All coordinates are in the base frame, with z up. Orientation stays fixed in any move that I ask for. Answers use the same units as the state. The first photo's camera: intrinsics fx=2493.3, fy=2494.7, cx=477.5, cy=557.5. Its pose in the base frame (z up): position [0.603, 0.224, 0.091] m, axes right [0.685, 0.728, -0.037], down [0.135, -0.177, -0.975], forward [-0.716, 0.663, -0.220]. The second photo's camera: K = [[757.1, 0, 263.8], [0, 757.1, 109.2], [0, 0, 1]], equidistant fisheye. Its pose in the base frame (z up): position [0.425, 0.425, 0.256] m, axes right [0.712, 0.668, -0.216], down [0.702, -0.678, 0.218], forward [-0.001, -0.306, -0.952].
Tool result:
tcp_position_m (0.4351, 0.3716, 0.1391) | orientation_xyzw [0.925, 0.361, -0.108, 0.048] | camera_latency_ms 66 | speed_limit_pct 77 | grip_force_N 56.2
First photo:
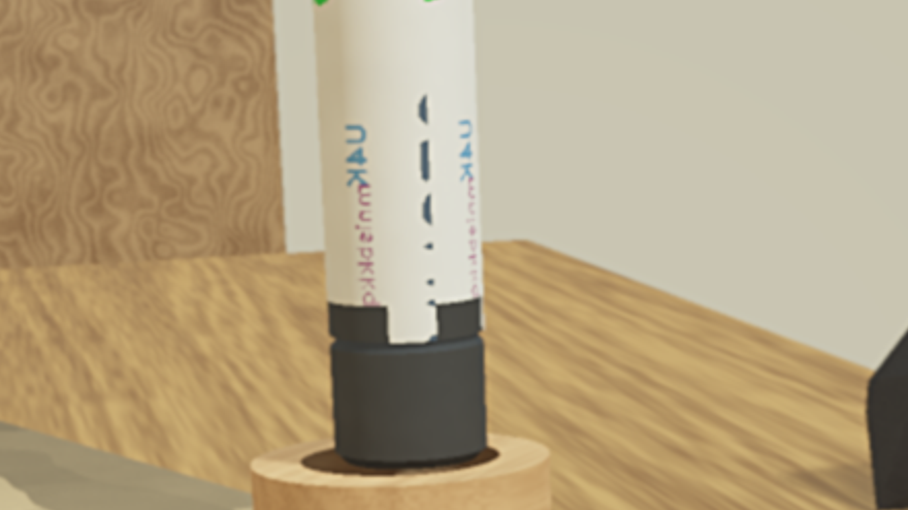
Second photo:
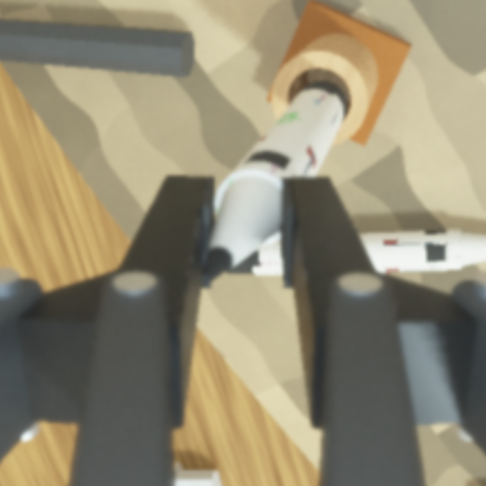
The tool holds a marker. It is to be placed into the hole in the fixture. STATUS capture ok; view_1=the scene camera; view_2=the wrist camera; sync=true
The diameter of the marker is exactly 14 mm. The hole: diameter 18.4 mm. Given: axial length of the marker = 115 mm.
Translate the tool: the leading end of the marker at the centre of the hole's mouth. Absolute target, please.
(0.4335, 0.3717, 0.1389)
